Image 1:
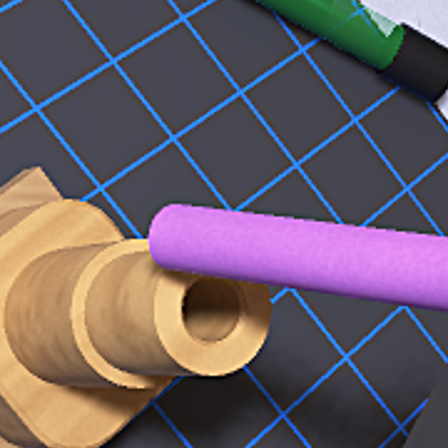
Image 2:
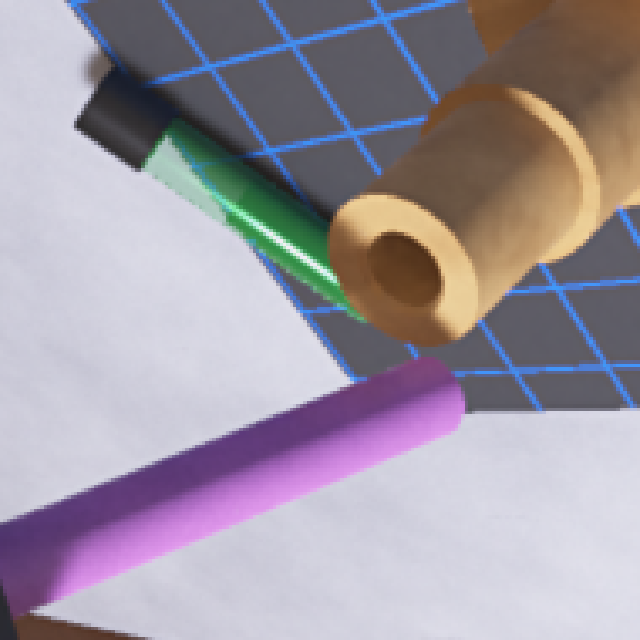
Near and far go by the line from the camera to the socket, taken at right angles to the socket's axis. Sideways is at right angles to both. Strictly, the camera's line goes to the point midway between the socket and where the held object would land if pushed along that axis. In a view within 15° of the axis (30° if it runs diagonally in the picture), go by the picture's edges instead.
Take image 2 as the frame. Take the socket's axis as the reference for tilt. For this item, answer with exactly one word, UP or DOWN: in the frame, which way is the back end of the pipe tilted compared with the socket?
UP
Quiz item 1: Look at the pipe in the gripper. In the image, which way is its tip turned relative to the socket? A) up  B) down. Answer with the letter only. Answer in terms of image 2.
B
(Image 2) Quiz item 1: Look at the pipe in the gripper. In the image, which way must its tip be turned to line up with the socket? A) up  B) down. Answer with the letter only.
A
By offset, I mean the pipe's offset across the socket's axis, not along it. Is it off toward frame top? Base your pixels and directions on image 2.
No
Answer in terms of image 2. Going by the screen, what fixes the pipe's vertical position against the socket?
Bring it higher
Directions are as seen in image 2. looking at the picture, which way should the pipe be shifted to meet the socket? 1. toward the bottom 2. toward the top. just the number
2
